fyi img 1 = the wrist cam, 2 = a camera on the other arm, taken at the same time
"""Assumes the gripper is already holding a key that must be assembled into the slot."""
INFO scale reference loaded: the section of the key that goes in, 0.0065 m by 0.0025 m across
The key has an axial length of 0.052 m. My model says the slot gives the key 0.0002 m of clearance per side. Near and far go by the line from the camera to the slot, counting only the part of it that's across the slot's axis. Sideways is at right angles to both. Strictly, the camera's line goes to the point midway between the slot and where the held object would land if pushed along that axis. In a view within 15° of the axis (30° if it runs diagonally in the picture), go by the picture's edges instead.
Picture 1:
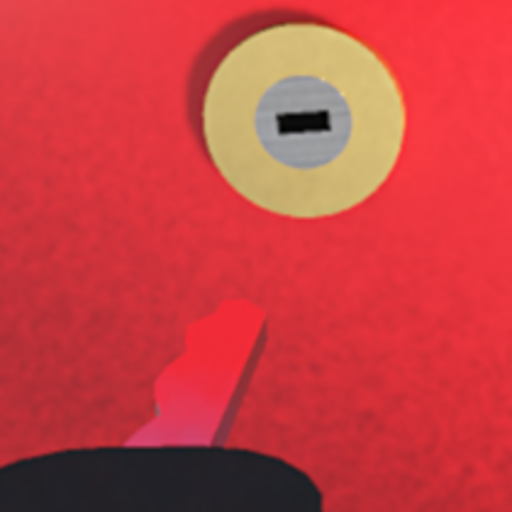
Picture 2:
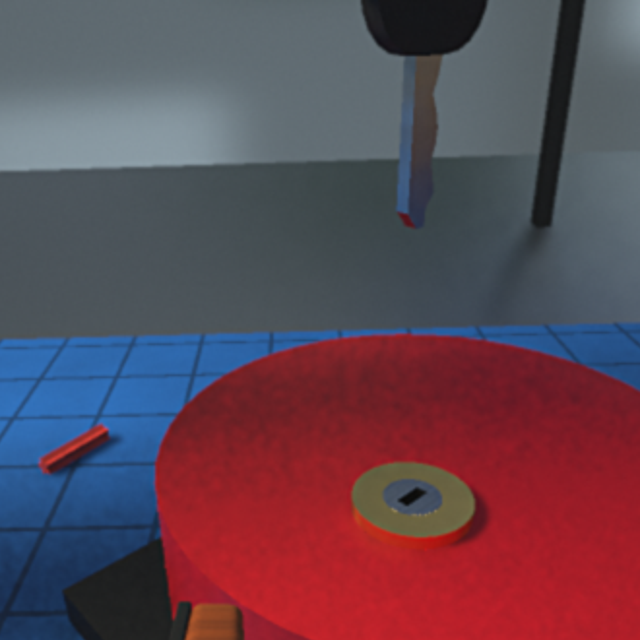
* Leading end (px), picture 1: [235, 313]
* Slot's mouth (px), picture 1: [303, 122]
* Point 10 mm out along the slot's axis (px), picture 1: [291, 143]
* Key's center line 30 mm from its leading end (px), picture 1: [148, 491]
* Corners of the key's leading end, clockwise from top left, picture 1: [223, 299], [246, 299], [247, 326], [225, 326]
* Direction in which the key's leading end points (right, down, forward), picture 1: [-0.01, -0.22, 0.97]
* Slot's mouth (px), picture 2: [412, 496]
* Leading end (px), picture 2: [414, 226]
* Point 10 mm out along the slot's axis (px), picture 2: [415, 457]
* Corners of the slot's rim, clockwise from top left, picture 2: [396, 500], [417, 486], [428, 492], [407, 507]
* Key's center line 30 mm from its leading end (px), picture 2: [425, 34]
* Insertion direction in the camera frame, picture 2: [0.03, 0.89, 0.45]
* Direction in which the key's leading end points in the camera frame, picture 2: [0.03, 0.89, 0.45]
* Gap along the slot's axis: 5.8 cm
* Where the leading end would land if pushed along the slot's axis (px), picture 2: [398, 497]
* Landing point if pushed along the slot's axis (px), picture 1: [322, 136]

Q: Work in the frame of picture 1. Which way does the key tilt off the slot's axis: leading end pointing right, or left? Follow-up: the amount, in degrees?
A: 0°

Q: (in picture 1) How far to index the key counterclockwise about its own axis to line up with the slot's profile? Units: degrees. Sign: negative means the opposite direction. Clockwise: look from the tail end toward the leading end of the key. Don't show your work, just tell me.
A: 4

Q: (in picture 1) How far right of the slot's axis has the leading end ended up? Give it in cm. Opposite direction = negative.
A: 0.3

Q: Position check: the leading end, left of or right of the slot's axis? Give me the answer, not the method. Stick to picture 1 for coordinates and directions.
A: Right

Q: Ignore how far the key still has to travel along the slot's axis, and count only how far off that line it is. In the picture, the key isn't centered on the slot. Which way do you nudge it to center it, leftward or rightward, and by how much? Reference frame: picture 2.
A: Rightward, 3 mm
